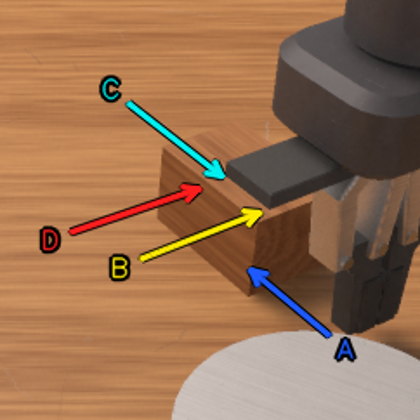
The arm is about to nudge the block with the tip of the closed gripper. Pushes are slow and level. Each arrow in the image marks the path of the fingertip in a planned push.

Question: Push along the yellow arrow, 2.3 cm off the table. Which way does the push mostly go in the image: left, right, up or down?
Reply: right

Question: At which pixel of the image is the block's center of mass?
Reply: (243, 205)

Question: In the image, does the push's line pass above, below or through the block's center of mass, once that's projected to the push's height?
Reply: Below it

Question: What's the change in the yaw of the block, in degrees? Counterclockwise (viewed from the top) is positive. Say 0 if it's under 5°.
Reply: 33
